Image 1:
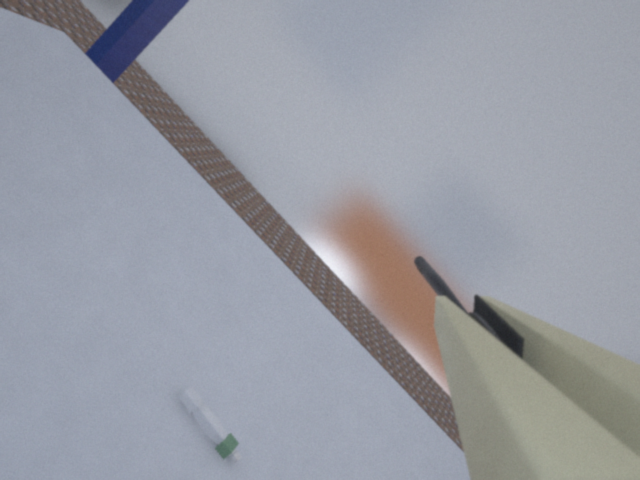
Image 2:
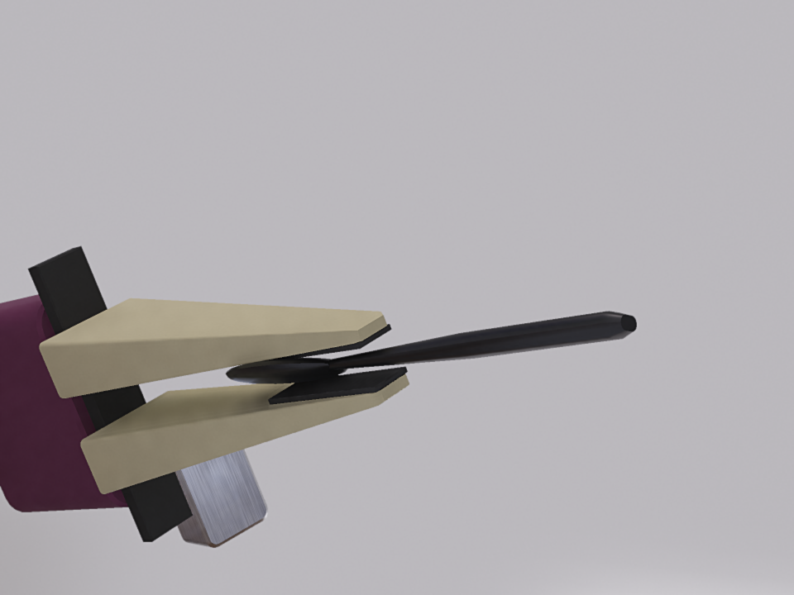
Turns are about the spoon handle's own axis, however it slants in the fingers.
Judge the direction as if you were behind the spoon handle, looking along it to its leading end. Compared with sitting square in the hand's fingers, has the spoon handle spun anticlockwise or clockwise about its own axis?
anticlockwise
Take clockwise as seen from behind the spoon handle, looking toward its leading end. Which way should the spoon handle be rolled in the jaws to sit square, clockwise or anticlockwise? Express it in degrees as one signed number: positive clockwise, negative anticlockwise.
28
